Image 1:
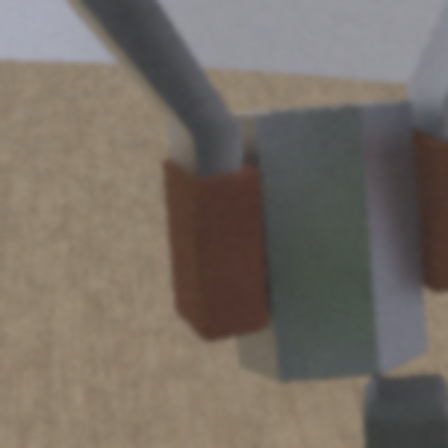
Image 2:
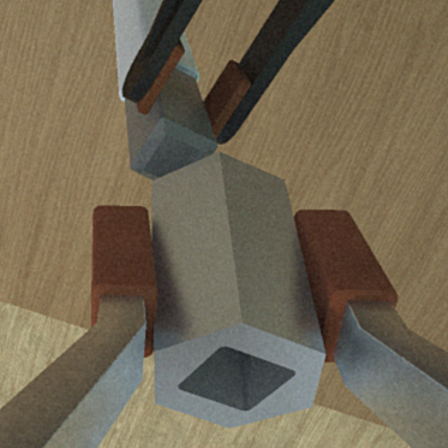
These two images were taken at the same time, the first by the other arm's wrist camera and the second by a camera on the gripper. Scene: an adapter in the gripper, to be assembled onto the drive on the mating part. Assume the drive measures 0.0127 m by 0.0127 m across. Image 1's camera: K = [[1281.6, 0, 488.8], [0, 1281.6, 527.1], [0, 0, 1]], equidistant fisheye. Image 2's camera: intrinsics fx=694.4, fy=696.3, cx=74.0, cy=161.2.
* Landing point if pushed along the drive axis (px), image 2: (213, 198)
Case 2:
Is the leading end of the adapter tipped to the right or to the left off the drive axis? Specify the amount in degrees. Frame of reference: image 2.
6° right
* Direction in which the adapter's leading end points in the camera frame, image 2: [0.07, -0.65, 0.76]
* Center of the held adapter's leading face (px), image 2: (215, 207)
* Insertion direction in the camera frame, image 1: [-0.02, 0.85, 0.53]
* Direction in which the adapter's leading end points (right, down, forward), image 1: [0.05, 0.94, 0.35]
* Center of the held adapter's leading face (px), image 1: (333, 360)
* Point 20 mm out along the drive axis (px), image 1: (405, 258)
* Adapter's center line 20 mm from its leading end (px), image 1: (322, 225)
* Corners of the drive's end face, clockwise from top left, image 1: (371, 373), (441, 372), (444, 403), (370, 404)
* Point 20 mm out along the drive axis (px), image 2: (186, 220)
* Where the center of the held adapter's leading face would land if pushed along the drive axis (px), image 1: (333, 378)
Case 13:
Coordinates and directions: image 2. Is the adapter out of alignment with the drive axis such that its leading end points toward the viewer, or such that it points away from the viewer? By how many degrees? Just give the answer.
11° toward
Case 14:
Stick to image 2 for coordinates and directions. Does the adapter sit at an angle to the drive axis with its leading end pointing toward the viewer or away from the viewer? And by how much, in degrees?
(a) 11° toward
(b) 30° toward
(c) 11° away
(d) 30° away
a
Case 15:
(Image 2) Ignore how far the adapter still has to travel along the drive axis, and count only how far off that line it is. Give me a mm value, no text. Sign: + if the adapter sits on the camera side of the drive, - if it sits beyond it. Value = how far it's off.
-10
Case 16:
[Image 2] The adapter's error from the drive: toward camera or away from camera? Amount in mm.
Away from camera, 10 mm.
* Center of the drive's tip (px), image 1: (406, 387)
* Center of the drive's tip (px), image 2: (174, 161)
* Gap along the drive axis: 3 mm
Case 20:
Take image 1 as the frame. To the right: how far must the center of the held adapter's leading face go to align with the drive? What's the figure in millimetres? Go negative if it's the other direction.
11
